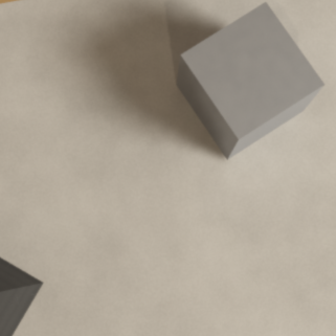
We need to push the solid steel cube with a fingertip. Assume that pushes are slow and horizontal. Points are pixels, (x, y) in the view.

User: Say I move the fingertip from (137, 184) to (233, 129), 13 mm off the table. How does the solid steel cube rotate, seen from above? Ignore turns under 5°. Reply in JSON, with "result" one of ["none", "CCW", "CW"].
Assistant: {"result": "CCW"}
